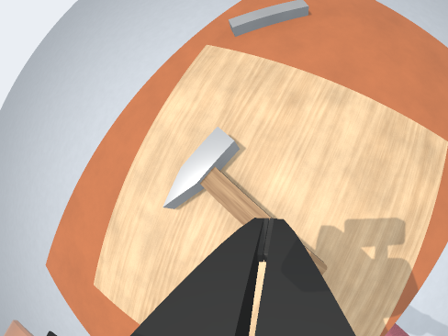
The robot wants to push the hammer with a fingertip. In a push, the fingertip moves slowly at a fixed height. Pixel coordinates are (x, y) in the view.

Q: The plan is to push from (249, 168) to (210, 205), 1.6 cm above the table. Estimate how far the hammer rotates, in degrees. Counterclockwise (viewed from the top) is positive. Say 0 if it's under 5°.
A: -48
